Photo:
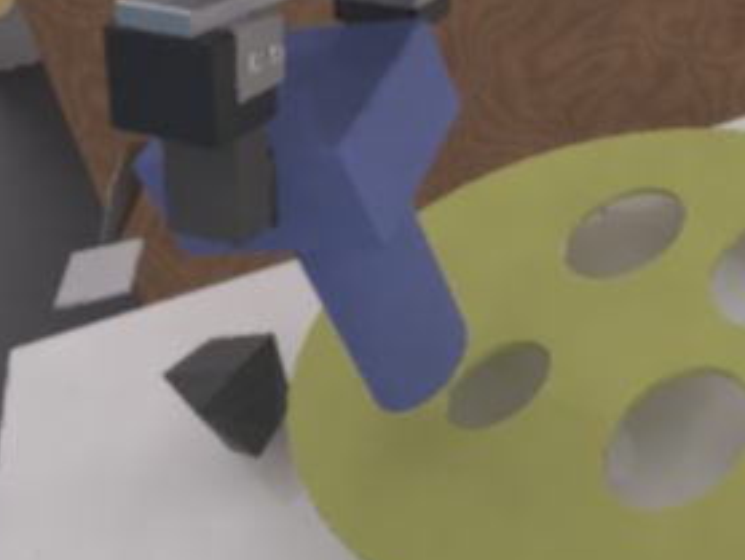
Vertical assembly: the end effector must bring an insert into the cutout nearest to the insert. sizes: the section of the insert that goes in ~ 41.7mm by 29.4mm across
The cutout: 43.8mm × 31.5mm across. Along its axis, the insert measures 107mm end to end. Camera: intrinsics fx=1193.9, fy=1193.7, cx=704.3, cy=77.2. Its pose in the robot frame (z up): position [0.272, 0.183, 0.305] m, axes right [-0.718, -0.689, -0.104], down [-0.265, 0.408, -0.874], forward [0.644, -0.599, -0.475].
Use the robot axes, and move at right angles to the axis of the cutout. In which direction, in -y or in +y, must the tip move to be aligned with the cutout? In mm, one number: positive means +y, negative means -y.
-23

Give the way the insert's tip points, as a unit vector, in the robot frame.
[0.01, -0.15, -0.99]

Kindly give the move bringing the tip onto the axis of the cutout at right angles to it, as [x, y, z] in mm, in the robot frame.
[-1.5, -23.3, 0.0]

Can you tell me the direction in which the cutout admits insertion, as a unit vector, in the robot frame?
[0.00, 0.00, -1.00]

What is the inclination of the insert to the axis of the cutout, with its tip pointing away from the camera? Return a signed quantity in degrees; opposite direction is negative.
4.1

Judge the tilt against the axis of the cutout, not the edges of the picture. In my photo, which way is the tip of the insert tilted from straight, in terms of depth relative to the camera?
Away from the camera

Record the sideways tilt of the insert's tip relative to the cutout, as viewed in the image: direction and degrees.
Right, 7.4°

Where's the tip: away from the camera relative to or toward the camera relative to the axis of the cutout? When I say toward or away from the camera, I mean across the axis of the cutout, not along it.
Toward

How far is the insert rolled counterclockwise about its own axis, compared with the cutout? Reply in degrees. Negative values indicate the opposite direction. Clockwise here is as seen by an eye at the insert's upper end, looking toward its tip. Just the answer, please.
14.5

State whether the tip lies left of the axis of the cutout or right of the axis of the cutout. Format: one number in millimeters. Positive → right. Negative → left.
-22
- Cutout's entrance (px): (498, 382)
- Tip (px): (420, 358)
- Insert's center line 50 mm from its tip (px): (362, 242)
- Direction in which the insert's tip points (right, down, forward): [0.20, 0.80, 0.56]
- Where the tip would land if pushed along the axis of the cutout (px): (438, 421)
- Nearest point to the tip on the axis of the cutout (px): (482, 320)
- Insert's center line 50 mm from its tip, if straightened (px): (383, 228)
